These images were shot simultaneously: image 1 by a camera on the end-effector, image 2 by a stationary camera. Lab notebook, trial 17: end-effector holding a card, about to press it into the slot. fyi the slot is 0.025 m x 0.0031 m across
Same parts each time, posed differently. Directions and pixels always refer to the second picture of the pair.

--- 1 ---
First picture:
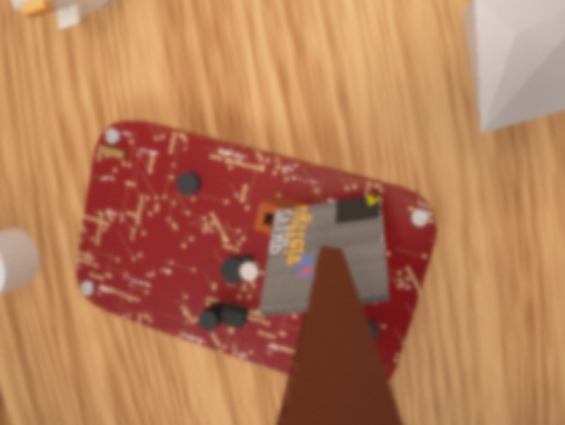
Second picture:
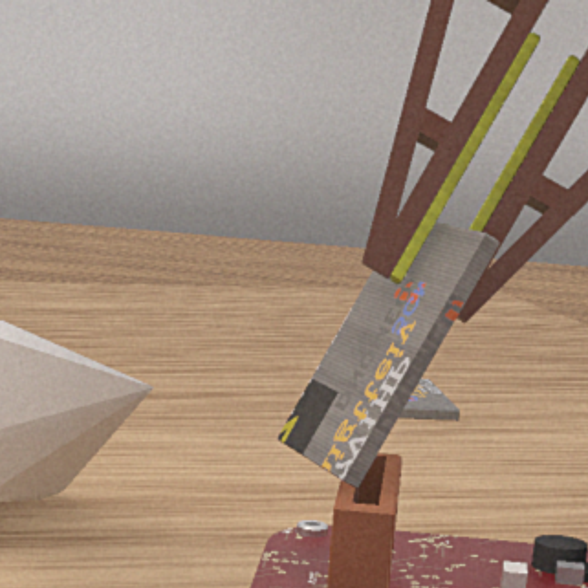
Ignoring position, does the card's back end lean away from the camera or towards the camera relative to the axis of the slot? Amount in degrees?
13° away
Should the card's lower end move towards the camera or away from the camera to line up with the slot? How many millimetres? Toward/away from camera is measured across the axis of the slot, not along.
1.7 mm towards
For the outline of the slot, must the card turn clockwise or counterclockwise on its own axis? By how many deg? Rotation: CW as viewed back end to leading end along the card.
23° clockwise
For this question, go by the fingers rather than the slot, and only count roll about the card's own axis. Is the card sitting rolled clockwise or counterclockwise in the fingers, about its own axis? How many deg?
23° counterclockwise

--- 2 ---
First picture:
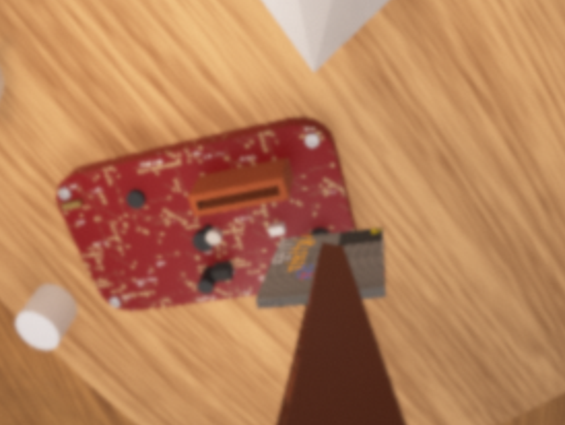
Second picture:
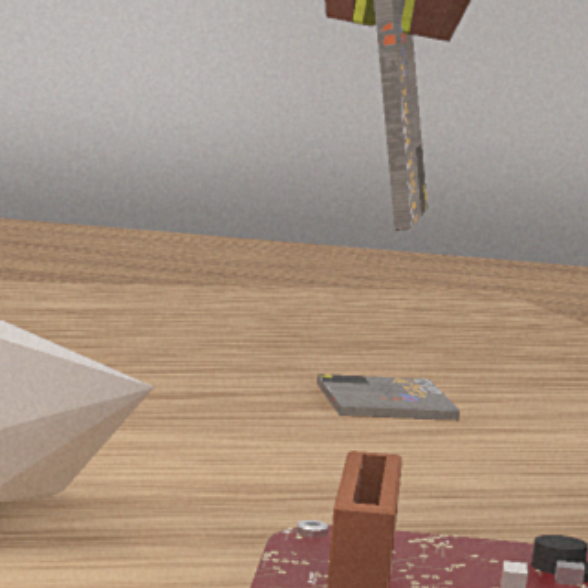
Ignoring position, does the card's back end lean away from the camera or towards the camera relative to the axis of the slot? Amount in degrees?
1° away
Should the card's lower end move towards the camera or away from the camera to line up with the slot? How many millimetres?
28.3 mm towards
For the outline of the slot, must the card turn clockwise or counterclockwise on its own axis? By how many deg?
4° counterclockwise
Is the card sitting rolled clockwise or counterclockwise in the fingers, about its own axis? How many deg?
22° counterclockwise
